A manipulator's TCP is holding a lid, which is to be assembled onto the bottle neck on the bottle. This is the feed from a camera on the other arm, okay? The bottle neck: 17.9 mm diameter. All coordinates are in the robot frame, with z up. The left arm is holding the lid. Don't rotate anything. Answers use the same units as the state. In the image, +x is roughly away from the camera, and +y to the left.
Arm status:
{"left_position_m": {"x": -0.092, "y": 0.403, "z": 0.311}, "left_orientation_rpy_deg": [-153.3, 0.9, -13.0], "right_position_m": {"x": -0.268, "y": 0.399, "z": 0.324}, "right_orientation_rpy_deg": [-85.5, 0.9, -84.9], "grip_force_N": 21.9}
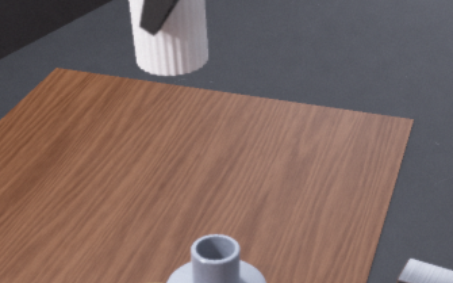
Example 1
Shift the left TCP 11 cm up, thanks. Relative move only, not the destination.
{"x": 0.000, "y": 0.000, "z": 0.110}

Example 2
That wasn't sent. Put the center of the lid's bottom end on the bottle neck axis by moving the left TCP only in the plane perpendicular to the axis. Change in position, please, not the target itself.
{"x": -0.003, "y": -0.013, "z": 0.000}
